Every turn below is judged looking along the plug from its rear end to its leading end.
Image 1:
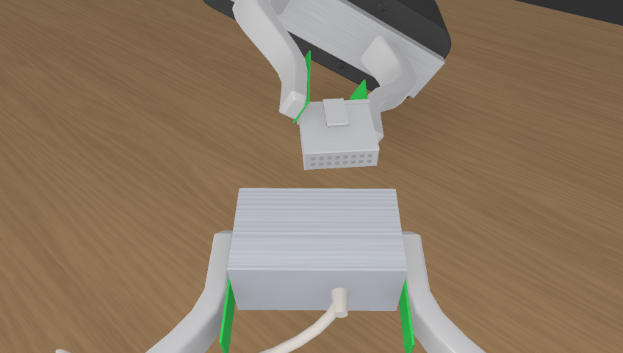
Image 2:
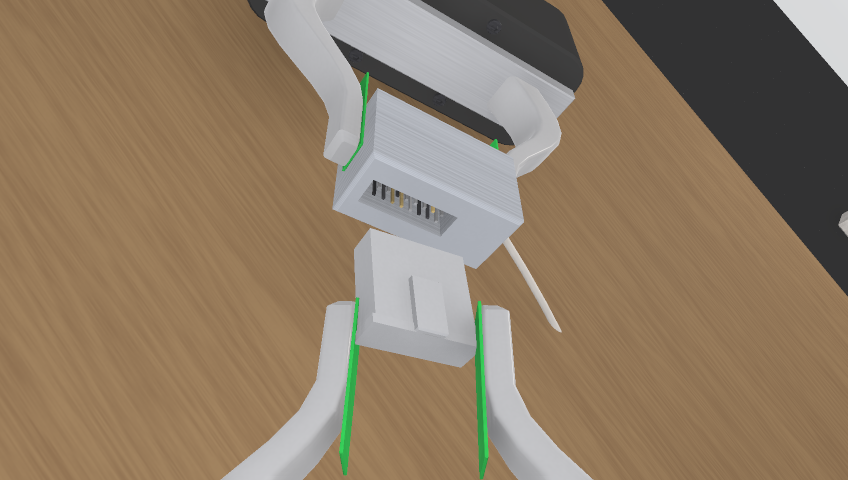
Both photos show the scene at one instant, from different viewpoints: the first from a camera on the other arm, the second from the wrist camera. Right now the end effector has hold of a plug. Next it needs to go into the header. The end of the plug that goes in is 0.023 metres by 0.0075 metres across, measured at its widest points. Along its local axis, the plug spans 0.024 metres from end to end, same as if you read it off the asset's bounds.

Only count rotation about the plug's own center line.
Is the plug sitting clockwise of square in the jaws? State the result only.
Yes
